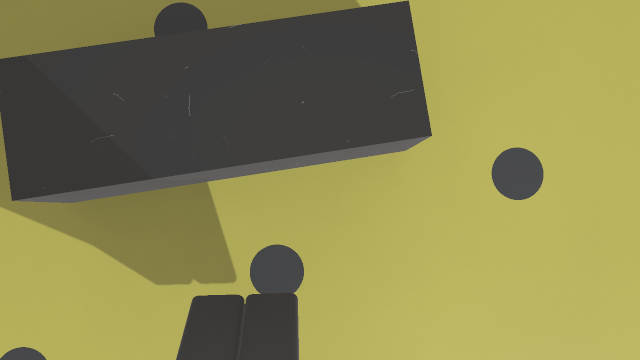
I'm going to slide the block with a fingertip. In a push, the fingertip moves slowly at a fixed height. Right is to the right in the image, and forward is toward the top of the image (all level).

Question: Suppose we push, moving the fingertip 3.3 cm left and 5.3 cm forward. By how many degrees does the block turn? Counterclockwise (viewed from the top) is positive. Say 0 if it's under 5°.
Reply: -40

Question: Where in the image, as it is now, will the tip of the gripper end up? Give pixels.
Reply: (78, 58)
